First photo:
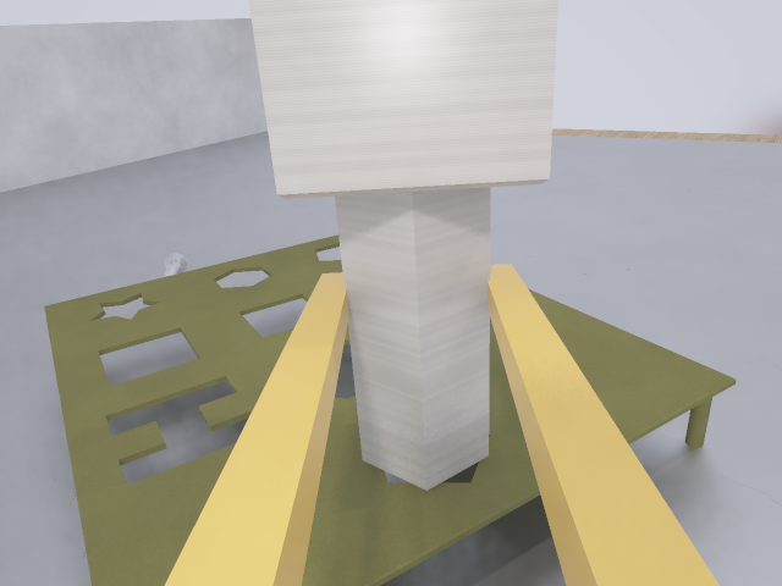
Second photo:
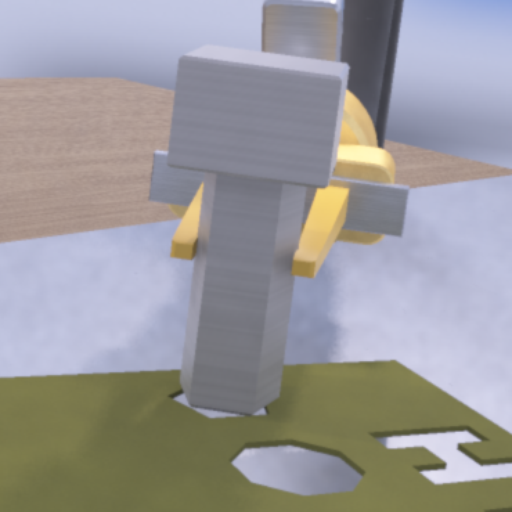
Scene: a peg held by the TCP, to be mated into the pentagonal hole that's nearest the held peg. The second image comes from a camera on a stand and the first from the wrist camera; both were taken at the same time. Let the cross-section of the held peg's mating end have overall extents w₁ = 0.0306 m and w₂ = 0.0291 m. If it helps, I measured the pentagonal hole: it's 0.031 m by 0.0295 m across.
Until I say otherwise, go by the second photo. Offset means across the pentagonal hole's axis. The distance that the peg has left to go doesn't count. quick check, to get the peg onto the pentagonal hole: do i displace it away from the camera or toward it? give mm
toward the camera, 1.0 mm

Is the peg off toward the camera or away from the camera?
away from the camera

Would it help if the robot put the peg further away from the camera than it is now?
No

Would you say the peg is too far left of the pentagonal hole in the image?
No

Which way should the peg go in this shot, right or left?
It should go left.

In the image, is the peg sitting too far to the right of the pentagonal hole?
Yes
